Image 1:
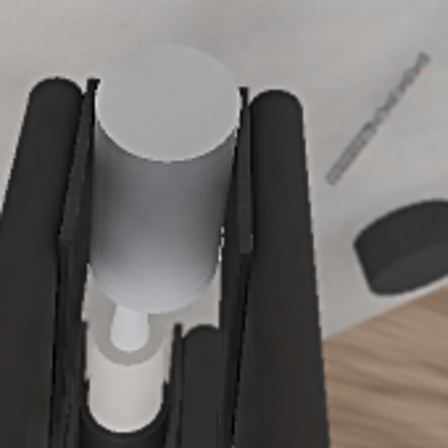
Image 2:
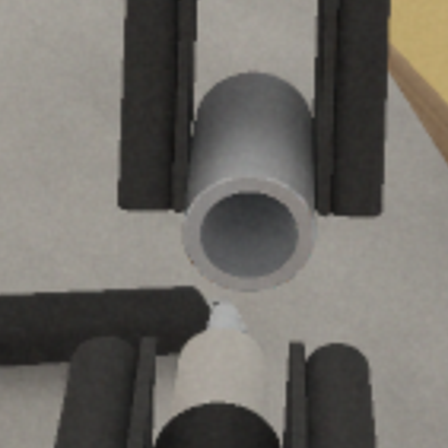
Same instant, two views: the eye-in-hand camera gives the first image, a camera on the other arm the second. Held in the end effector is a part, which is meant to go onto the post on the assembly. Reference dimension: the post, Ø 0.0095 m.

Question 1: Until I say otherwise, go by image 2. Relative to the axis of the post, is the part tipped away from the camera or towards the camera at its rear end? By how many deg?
1 degree towards
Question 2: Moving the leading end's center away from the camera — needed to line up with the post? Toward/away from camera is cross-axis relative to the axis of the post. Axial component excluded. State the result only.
Yes
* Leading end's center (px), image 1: (154, 256)
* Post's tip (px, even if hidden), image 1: (132, 287)
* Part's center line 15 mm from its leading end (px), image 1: (161, 179)
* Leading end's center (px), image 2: (249, 235)
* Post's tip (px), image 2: (224, 315)
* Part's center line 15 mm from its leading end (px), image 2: (251, 174)
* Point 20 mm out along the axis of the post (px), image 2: (228, 229)
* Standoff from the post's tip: 11.9 mm
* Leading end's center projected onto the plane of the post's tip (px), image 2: (247, 287)
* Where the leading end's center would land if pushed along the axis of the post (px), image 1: (149, 313)
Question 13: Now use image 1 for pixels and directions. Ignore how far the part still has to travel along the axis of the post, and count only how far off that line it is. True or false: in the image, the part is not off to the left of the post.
True
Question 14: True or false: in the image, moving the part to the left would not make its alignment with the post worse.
True
